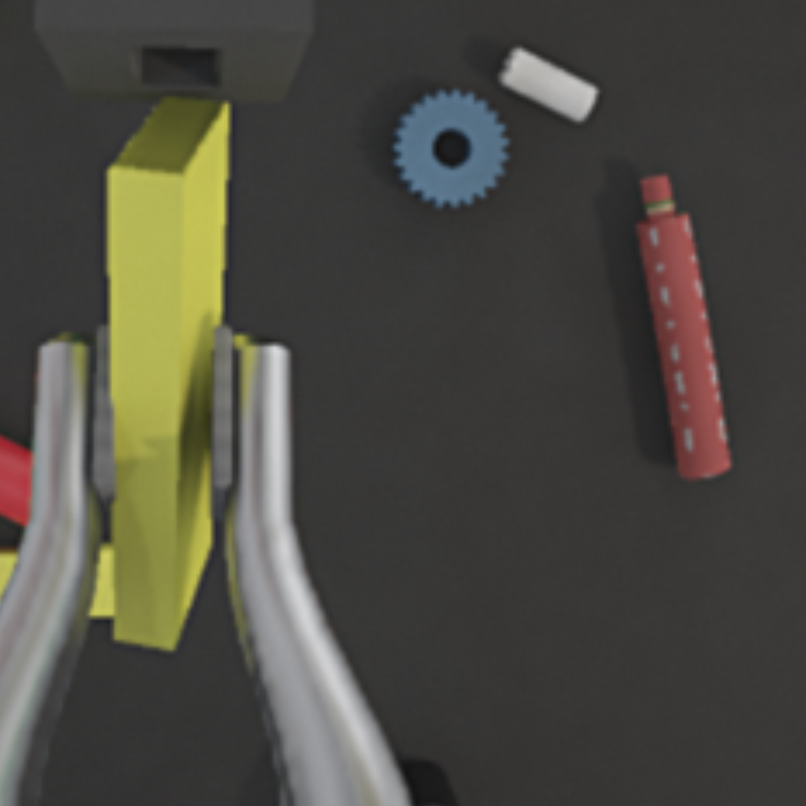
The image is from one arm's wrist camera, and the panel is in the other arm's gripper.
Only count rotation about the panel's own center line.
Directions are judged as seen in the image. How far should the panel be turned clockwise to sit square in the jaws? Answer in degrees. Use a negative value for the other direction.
-13
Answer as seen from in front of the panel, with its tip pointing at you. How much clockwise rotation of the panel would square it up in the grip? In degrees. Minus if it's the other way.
-13
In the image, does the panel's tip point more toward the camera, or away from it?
toward
